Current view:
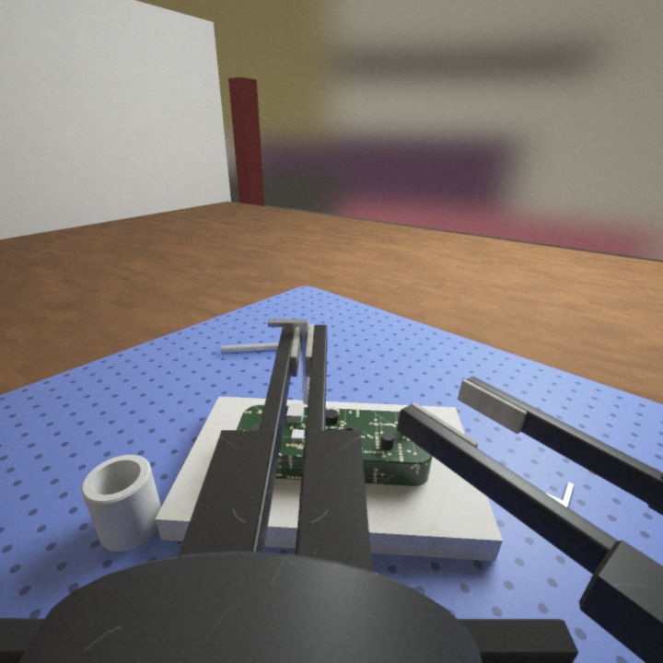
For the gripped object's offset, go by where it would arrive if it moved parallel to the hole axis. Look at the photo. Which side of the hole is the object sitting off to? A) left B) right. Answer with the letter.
A

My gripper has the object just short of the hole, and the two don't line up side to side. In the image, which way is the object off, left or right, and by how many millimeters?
Left, 21.6 mm

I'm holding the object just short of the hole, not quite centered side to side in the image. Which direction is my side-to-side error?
Leftward.

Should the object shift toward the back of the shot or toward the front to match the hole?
Toward the front

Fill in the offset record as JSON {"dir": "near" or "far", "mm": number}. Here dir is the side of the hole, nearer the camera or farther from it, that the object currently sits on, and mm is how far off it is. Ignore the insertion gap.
{"dir": "far", "mm": 10.6}

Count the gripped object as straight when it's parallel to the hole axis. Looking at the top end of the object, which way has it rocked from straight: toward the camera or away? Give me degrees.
Toward the camera, 2°

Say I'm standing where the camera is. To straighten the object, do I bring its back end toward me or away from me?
Away

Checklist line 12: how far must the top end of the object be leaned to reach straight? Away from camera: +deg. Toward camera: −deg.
2°
